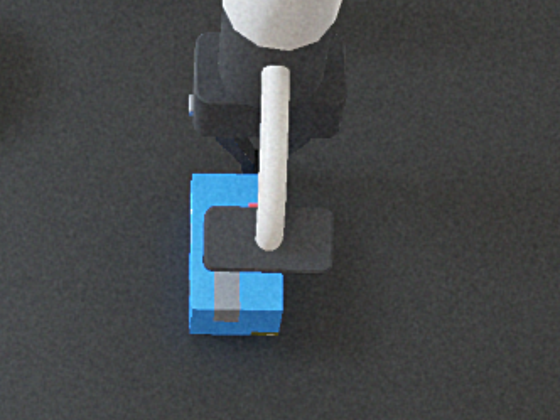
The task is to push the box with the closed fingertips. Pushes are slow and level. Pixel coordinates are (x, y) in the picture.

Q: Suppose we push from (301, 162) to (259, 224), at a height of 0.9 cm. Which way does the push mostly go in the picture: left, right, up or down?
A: down

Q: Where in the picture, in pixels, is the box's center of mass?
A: (234, 254)

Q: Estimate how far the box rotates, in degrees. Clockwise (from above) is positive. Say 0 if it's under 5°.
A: 0
